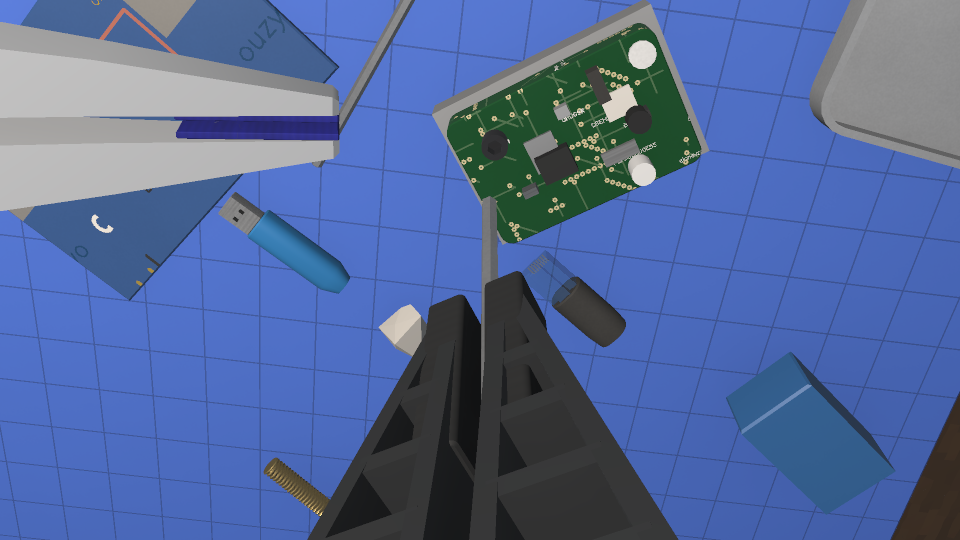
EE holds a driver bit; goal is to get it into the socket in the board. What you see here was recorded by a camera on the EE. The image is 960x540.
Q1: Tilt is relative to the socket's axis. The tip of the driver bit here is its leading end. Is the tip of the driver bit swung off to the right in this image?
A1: No.
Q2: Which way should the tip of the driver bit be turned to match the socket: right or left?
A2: Right
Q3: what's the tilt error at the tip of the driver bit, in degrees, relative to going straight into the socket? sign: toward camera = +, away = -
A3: +8°
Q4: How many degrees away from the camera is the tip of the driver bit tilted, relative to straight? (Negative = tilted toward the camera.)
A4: -8°
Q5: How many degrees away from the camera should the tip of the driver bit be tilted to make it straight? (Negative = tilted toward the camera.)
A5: 8°
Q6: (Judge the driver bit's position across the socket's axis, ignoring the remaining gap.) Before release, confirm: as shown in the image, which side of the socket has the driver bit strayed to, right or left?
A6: Left
